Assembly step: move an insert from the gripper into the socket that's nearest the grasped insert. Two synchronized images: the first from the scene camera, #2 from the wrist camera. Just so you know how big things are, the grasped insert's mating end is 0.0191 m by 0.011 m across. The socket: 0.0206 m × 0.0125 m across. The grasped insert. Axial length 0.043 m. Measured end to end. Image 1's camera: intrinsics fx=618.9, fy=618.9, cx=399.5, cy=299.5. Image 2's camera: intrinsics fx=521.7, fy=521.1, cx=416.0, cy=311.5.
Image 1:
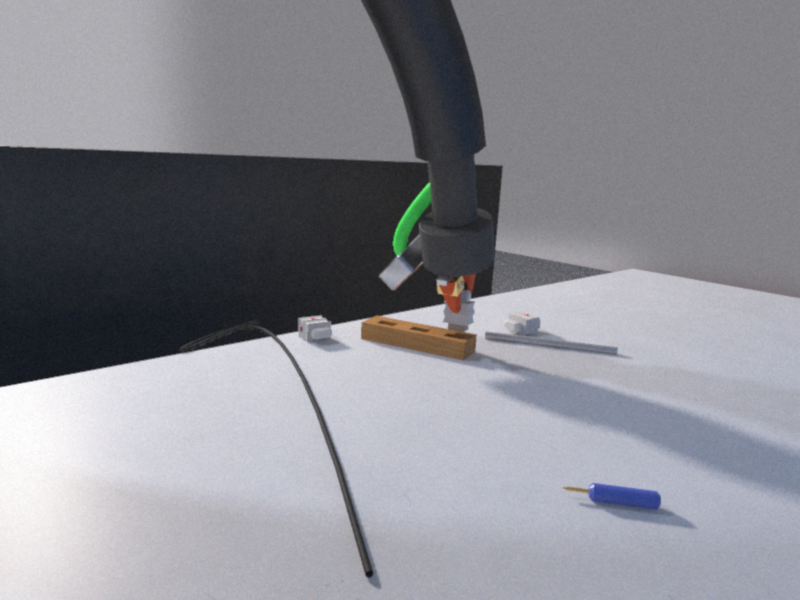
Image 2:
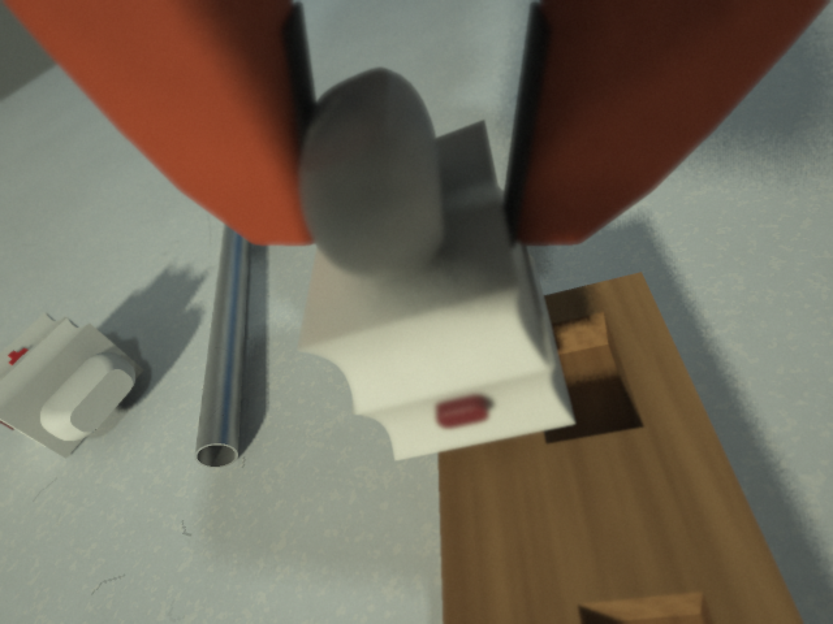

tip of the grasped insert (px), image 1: (457,329)
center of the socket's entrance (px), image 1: (454,336)
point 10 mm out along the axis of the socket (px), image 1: (455,326)
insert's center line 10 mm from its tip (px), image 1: (458,320)
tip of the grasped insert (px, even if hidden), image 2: (488,382)
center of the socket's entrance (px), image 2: (577,373)
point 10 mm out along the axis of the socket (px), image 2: (567,328)
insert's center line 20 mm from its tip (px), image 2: (439,289)
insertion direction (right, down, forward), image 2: [0.33, 0.66, 0.67]
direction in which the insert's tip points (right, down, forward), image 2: [0.38, 0.63, 0.67]
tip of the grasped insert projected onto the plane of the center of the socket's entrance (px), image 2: (494,397)
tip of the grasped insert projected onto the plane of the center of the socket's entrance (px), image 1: (457,333)
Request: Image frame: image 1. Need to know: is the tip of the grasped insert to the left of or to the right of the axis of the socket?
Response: right
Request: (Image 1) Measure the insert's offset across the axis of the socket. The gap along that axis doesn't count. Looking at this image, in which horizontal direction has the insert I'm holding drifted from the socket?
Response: To the right.
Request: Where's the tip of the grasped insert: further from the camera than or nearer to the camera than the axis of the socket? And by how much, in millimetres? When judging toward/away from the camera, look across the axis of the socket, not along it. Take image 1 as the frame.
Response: 11.9 mm further
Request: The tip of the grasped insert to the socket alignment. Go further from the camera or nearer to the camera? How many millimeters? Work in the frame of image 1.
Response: 11.9 mm nearer
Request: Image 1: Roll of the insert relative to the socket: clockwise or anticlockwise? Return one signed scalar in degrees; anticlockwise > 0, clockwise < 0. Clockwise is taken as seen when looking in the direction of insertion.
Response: 0
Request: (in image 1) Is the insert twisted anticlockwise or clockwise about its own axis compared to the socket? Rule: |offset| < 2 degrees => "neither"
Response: neither
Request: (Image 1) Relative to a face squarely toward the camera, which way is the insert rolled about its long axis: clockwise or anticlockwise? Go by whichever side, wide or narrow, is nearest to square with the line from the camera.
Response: clockwise
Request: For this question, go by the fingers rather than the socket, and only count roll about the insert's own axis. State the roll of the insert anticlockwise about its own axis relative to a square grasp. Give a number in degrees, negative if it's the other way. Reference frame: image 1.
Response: 0
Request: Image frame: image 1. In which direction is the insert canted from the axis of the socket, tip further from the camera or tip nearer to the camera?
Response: nearer
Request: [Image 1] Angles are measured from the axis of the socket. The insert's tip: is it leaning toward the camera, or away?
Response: toward
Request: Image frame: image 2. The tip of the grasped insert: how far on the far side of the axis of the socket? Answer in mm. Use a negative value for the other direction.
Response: -0.2
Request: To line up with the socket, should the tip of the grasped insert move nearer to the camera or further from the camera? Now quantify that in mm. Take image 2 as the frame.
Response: 0.2 mm further
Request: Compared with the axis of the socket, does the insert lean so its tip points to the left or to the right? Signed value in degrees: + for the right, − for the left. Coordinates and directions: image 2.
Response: 3
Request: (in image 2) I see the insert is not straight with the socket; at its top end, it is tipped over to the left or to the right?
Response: It is tipped to the left.
